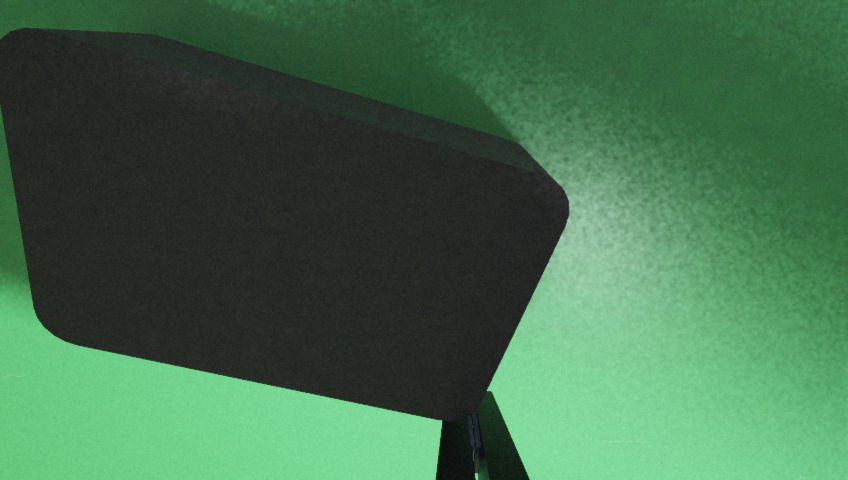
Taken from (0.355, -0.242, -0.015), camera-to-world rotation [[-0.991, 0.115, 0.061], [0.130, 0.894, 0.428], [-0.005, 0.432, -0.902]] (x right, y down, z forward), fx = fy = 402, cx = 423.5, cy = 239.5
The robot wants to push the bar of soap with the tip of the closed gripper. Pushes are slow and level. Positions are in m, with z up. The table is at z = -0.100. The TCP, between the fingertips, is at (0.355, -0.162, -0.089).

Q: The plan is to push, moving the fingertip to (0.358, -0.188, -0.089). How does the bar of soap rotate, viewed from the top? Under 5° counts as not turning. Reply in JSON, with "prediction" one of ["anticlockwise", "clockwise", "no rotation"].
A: {"prediction": "anticlockwise"}
